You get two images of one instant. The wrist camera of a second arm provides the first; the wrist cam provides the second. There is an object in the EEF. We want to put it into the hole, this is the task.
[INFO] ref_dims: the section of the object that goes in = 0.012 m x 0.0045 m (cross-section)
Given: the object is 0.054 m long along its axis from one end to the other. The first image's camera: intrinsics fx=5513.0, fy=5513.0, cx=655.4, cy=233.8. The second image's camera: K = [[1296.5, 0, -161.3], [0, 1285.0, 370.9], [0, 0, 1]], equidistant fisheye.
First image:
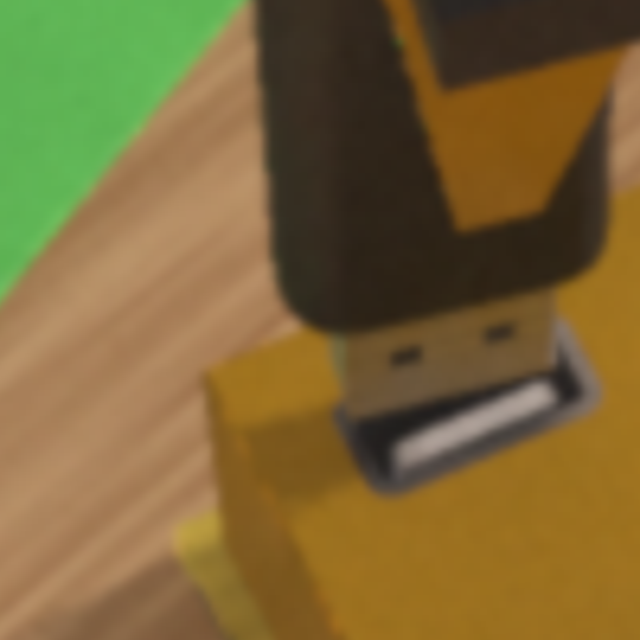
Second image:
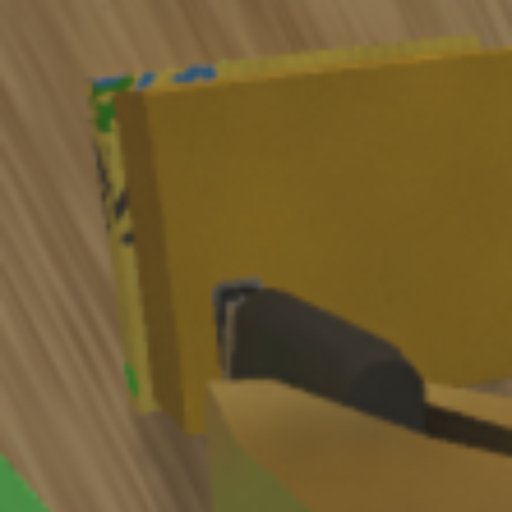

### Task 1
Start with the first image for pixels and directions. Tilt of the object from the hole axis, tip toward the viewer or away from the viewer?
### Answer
Toward
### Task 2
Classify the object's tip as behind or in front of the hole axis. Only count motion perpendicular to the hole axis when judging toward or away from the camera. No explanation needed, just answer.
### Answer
Behind
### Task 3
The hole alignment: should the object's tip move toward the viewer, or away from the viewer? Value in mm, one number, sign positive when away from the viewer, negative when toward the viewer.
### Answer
-1.0
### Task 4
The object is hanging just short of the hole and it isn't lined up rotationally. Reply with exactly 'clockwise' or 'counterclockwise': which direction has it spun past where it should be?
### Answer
clockwise
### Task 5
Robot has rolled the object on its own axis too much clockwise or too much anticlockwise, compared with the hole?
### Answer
clockwise
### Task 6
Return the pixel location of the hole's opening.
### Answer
(468, 404)
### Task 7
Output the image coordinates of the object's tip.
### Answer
(442, 362)
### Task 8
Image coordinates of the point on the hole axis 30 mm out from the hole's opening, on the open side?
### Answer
(458, 140)
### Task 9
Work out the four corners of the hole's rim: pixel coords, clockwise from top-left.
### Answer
(346, 411), (549, 324), (589, 397), (385, 486)
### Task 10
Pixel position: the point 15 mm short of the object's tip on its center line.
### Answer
(439, 222)
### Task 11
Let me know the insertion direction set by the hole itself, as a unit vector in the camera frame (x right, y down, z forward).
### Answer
[-0.01, 0.48, 0.88]
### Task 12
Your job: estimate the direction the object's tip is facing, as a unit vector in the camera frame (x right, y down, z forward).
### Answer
[-0.02, 0.52, 0.85]
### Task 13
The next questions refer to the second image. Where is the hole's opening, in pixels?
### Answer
(243, 334)
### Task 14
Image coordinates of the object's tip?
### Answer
(240, 347)
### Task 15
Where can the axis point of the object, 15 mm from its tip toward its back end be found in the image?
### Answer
(270, 369)
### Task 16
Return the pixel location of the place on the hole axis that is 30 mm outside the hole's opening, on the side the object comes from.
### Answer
(319, 385)
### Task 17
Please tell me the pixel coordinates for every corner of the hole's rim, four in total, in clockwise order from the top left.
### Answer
(218, 290), (256, 283), (266, 378), (229, 384)
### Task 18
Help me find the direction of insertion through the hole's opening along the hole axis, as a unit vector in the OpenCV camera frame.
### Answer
[0.02, -0.21, 0.98]
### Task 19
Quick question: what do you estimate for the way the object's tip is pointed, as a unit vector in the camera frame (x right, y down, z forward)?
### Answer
[0.06, -0.19, 0.98]
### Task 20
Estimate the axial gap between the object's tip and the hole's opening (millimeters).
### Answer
3.3 mm
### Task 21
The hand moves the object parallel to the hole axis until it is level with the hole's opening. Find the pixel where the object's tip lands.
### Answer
(233, 342)
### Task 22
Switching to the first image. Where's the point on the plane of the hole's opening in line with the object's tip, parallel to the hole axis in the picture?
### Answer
(443, 389)
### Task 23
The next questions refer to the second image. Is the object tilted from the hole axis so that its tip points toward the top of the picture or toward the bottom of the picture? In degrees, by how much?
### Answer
Down, 1°
